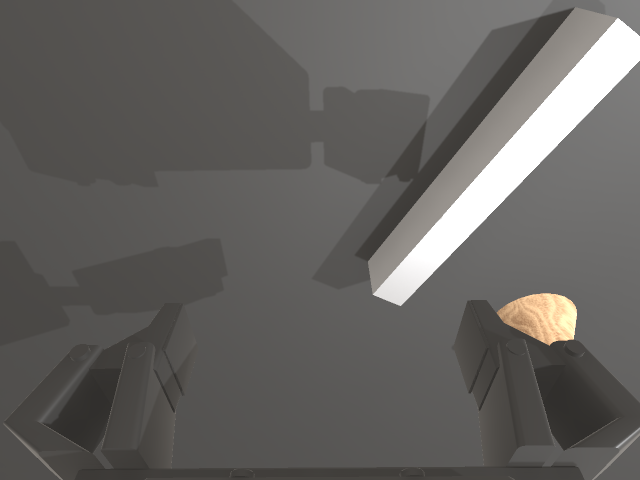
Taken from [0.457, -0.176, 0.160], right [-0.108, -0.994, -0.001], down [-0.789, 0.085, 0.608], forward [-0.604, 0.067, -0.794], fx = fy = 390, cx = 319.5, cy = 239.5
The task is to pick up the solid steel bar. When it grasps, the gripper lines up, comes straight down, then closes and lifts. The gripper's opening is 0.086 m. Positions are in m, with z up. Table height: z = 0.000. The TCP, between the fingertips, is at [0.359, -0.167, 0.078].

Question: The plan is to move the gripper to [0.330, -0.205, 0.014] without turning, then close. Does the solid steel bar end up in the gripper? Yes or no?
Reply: Yes
